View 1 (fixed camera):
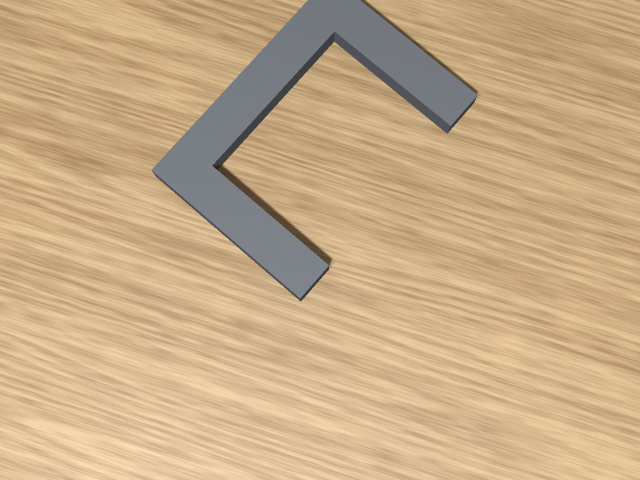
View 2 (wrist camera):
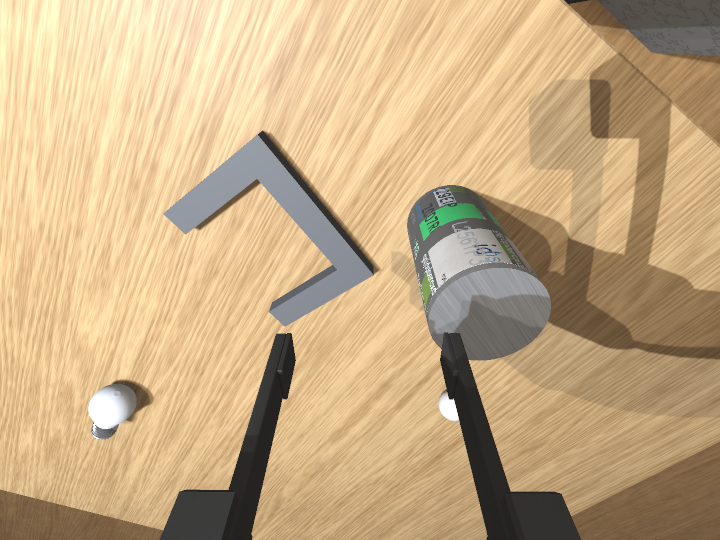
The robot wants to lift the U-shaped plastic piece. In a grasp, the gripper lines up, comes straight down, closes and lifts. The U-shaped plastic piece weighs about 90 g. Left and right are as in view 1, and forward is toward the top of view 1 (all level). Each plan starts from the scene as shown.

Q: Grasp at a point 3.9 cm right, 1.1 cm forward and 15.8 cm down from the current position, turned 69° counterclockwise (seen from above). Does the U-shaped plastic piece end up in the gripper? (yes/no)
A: no

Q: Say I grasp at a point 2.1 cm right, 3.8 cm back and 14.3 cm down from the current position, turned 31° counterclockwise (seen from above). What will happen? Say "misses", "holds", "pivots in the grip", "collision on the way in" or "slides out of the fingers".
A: misses

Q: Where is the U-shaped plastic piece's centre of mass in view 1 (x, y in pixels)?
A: (297, 120)

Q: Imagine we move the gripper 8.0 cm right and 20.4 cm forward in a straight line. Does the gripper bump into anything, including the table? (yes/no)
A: no

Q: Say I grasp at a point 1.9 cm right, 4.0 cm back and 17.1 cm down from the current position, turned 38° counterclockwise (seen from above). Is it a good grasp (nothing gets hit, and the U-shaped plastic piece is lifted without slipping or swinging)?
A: No

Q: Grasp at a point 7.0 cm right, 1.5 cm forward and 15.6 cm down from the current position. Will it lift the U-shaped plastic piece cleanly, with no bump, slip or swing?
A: No.
